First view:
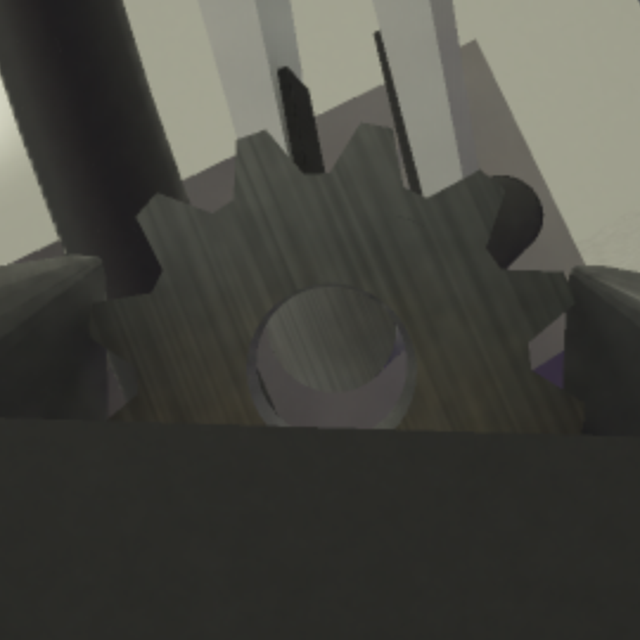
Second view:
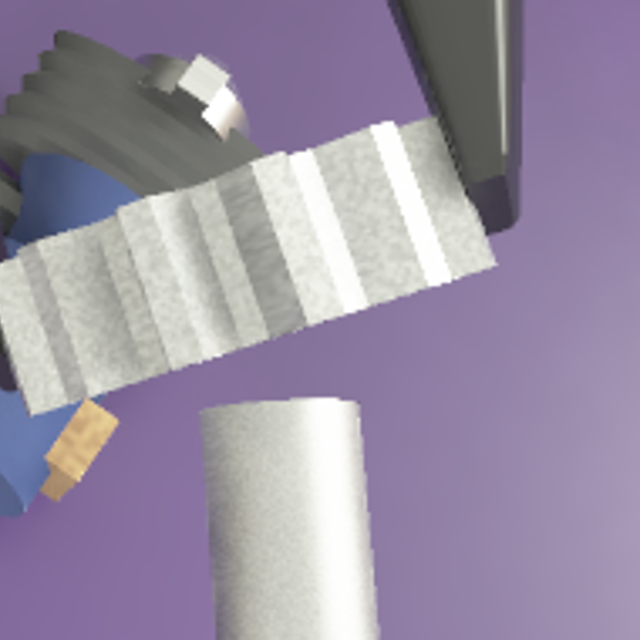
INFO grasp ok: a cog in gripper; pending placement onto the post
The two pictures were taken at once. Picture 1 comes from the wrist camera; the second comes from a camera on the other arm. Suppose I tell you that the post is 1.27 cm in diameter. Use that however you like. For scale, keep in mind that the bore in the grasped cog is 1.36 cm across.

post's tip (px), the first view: (330, 326)
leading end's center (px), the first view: (331, 362)
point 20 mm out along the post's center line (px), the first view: (269, 366)
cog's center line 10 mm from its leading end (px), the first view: (331, 367)
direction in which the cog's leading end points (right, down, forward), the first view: [0.07, 0.15, 0.99]
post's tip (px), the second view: (278, 408)
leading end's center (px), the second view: (256, 343)
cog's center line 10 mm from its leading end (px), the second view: (216, 230)
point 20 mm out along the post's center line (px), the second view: (258, 169)
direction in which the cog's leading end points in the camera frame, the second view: [0.30, 0.94, -0.14]
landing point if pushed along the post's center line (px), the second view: (262, 412)
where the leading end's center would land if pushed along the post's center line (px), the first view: (346, 351)
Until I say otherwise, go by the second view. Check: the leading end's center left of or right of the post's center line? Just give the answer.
left
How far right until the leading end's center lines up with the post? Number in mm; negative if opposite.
1.3
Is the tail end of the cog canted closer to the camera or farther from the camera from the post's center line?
closer
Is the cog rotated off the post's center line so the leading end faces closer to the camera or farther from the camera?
farther
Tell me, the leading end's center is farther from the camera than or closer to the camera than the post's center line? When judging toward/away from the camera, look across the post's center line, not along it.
farther
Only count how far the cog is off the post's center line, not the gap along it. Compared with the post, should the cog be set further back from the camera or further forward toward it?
Further forward
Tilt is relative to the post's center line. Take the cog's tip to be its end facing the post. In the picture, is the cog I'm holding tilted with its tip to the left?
No
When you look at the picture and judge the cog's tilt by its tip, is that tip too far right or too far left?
The tip is too far right.
